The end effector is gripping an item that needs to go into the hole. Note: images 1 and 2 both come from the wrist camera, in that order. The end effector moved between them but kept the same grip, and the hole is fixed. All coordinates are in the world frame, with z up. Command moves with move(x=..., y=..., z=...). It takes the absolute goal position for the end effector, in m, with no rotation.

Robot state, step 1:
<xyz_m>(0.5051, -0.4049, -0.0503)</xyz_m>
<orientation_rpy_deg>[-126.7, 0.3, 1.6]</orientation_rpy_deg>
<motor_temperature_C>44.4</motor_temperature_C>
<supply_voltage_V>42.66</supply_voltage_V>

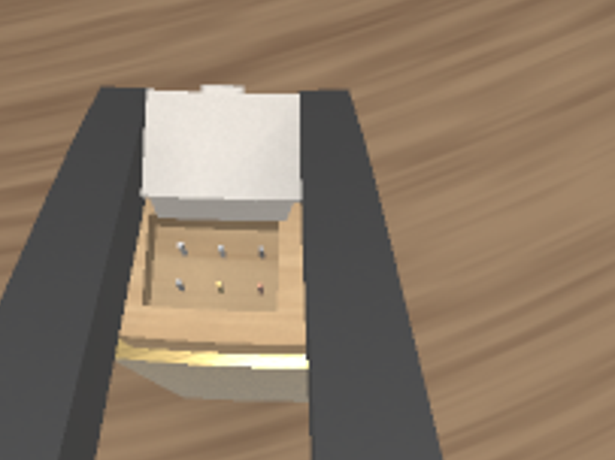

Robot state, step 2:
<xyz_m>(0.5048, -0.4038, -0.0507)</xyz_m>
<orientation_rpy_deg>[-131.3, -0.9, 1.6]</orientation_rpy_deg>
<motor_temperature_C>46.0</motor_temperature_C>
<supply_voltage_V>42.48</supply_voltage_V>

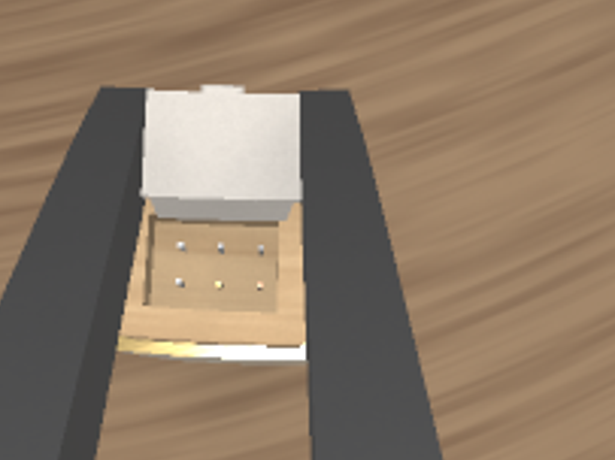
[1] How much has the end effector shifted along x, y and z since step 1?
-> (-0.0003, 0.0011, -0.0004)
